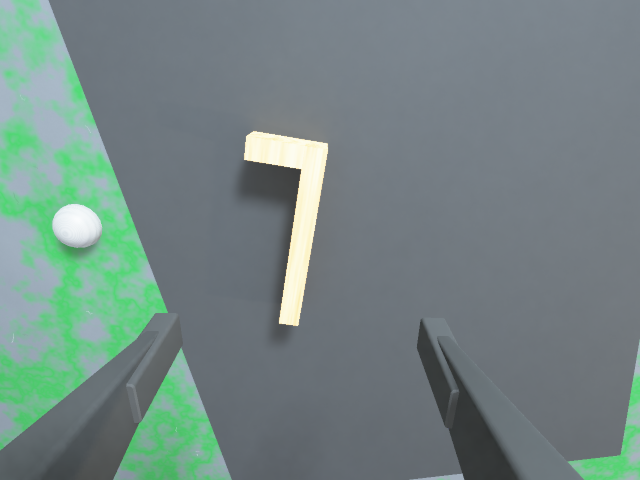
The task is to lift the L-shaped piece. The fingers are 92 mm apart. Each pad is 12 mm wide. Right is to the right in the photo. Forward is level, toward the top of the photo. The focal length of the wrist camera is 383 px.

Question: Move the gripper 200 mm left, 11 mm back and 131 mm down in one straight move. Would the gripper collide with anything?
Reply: No

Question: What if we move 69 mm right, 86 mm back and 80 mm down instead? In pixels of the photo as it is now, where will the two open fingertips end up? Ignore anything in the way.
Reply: (344, 366) and (481, 369)

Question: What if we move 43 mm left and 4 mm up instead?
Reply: (63, 335) and (306, 339)
